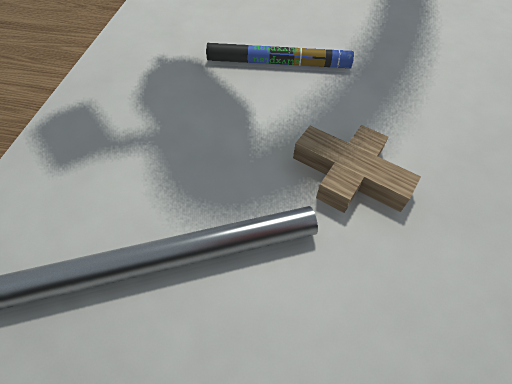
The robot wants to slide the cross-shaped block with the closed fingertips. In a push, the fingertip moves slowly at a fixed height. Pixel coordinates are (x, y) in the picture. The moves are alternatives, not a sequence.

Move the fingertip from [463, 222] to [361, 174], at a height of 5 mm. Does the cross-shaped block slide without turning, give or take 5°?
Yes.

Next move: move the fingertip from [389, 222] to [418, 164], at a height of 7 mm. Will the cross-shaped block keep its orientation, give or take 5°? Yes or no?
No

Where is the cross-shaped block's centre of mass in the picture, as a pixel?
[353, 166]
